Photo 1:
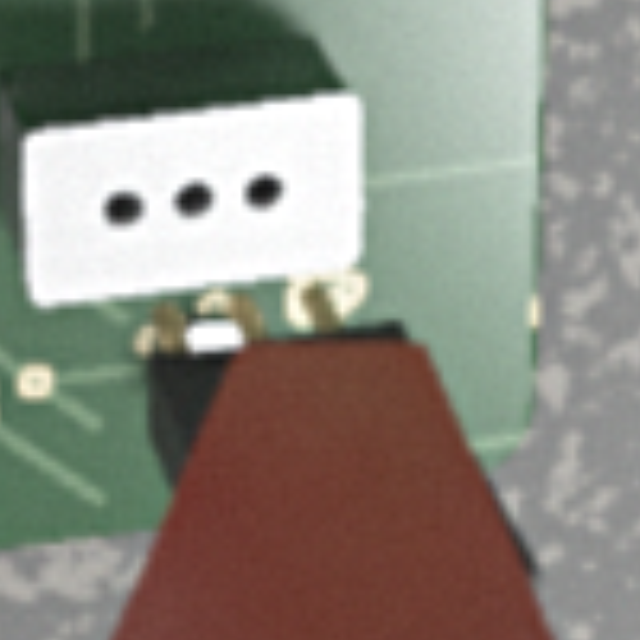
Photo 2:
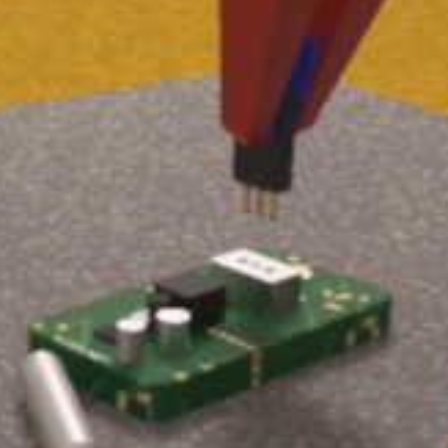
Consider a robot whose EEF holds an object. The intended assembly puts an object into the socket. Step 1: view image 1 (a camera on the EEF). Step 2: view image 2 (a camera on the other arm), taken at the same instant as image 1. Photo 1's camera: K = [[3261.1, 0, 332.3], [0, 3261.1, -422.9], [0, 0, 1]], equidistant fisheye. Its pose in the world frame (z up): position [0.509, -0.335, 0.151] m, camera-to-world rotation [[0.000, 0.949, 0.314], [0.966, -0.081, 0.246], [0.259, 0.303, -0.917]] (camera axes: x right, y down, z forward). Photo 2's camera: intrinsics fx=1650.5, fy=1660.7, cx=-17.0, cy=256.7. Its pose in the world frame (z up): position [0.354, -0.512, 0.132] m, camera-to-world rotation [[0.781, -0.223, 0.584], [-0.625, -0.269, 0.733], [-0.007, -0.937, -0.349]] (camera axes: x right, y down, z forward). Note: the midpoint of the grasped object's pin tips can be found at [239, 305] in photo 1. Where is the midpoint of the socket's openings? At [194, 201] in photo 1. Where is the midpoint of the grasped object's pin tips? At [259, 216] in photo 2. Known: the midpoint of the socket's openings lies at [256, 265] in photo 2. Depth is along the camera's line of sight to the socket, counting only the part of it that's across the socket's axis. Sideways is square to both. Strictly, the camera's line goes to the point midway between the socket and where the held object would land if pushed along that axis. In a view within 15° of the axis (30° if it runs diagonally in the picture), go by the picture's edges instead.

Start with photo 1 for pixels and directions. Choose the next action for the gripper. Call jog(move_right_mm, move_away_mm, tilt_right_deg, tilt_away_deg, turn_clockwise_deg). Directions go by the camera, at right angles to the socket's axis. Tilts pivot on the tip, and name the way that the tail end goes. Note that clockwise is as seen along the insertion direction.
jog(0.2, 0.2, 0, -1, 0)
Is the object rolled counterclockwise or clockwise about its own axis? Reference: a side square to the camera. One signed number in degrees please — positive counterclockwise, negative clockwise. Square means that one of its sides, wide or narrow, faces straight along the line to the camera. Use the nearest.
-21
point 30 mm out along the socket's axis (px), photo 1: [358, 544]
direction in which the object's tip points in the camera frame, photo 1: [-0.26, -0.31, 0.91]
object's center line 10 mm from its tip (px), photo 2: [262, 167]
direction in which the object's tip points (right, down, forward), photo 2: [0.00, 0.94, 0.34]
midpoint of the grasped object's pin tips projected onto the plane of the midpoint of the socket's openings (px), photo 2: [257, 265]
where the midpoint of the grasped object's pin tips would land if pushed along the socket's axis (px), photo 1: [189, 199]
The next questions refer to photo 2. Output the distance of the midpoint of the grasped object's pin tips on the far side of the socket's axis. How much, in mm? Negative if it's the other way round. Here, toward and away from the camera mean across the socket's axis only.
-0.2
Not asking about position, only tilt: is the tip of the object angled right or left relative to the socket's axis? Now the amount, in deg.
0 degrees
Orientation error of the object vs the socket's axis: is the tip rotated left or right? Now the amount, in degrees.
0 degrees
